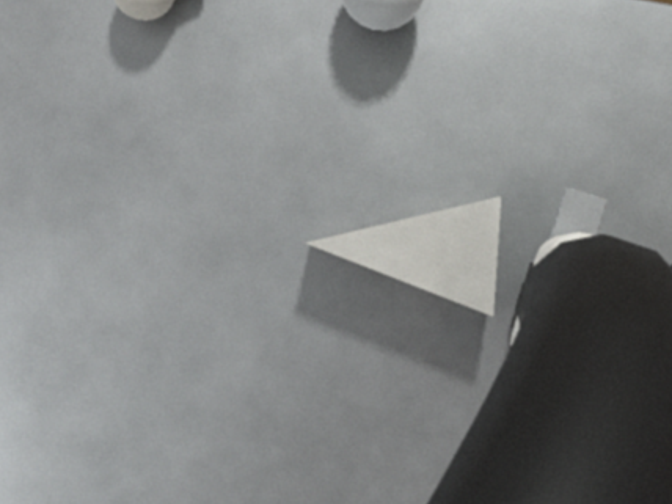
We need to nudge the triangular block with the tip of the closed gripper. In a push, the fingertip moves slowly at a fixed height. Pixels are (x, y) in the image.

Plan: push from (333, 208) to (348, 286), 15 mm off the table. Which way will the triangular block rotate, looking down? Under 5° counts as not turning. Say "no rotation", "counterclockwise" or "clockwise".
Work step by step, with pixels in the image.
In the image, it goes mostly down.
The center of mass is at (431, 252).
The push's line passes left of the center of mass.
Pushing down, left of the center of mass, turns it counterclockwise.
Answer: counterclockwise
